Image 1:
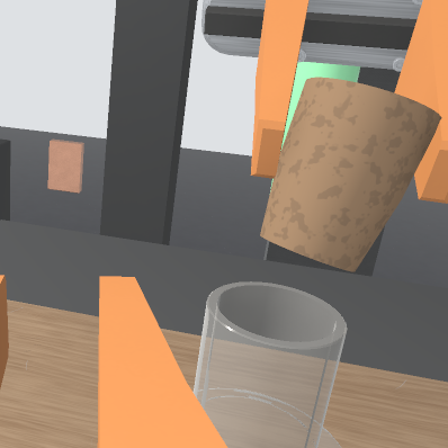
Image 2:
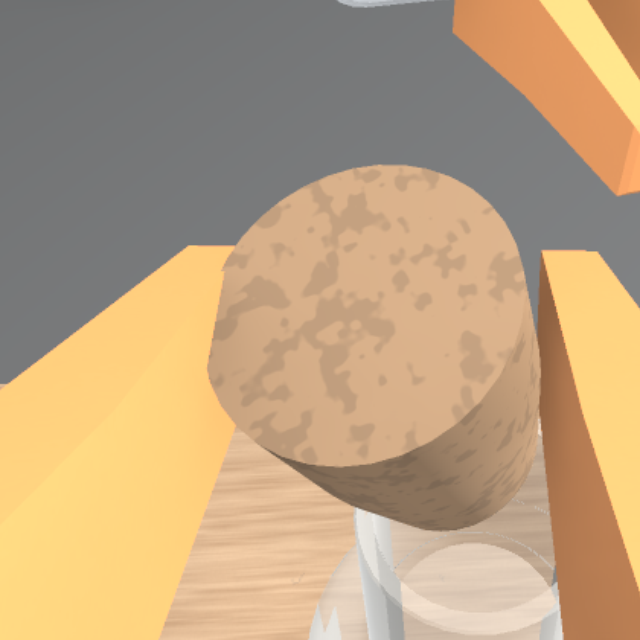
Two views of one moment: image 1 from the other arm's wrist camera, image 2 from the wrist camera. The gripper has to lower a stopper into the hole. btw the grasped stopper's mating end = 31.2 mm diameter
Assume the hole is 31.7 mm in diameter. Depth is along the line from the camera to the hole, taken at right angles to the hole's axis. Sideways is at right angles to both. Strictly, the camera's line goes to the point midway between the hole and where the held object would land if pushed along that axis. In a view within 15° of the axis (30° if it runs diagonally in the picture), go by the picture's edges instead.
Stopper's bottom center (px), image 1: (306, 252)
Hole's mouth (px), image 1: (275, 310)
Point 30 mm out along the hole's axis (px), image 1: (295, 207)
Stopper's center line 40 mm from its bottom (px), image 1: (368, 104)
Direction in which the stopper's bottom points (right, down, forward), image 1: [-0.33, 0.93, 0.16]
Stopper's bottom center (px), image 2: (446, 435)
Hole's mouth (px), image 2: (478, 506)
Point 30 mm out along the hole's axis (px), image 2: (483, 382)
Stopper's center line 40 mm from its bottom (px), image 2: (363, 305)
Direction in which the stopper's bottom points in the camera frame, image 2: [0.19, 0.55, 0.81]
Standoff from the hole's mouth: 18.3 mm
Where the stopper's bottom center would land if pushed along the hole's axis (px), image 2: (446, 506)
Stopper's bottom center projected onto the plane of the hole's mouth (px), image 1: (293, 314)

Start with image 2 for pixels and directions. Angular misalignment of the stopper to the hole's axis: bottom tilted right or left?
Right

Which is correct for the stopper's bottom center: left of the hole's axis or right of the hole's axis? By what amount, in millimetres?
Left, 4.7 mm

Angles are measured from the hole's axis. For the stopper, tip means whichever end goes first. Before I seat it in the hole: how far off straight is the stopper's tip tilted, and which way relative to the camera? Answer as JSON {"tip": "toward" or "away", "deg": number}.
{"tip": "away", "deg": 15}

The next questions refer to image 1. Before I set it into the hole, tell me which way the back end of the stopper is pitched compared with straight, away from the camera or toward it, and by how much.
Away from the camera by 16°
